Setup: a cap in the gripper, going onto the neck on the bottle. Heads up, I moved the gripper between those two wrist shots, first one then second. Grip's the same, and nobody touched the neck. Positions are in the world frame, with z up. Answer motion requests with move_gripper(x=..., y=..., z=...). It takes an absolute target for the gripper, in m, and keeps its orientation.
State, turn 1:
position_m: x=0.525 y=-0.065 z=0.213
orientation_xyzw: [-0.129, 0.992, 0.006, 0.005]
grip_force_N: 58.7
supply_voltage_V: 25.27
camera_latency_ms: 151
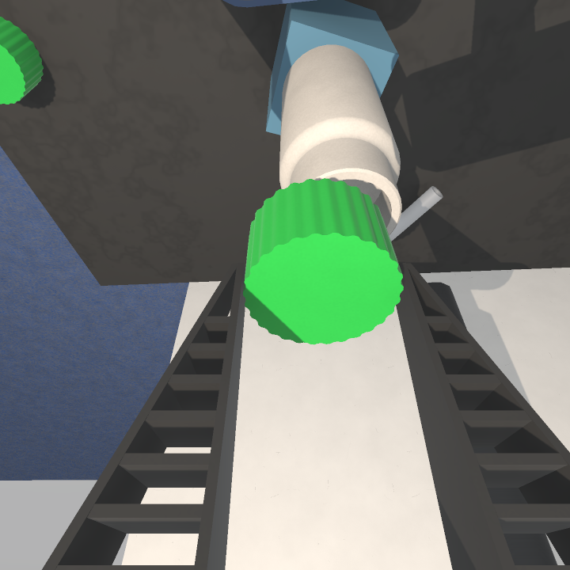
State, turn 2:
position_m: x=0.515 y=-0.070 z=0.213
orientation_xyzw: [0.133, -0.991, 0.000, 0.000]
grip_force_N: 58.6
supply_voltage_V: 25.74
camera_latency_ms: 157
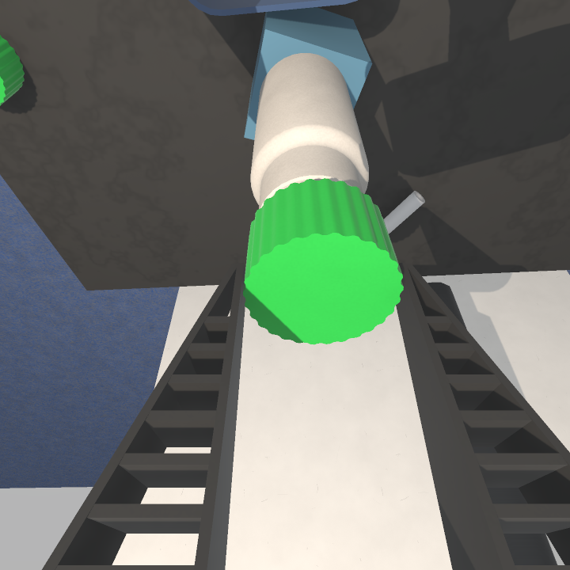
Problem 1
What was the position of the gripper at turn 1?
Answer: x=0.525 y=-0.065 z=0.213
